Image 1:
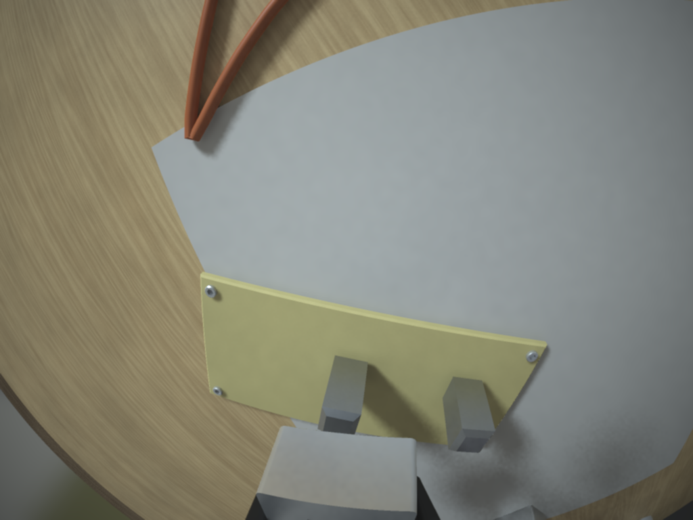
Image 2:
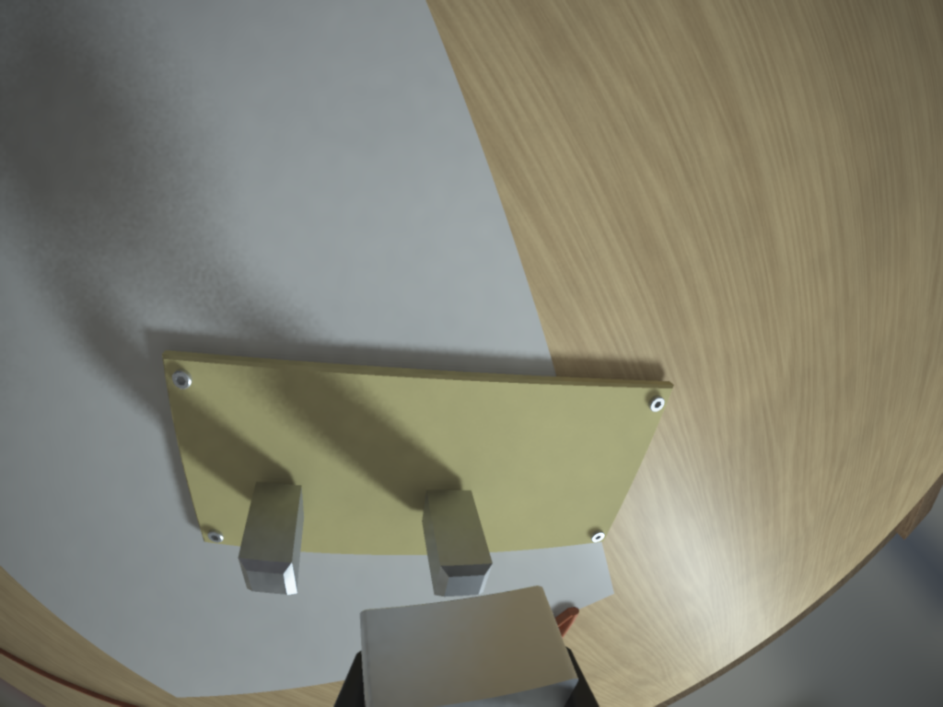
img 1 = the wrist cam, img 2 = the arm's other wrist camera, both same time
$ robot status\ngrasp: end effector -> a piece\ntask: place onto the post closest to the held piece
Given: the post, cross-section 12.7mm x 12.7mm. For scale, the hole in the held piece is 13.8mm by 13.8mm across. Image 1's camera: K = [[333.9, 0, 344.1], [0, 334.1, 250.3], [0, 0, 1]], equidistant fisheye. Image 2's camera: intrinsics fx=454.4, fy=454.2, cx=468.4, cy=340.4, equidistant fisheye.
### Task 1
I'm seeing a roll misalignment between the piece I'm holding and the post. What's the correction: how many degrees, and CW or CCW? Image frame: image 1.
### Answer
10° CW
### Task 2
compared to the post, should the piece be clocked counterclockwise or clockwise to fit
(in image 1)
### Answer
clockwise
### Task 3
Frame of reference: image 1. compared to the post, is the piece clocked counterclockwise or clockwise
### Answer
counterclockwise
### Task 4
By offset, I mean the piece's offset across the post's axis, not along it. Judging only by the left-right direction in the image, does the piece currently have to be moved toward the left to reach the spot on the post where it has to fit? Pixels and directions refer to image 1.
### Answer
Yes
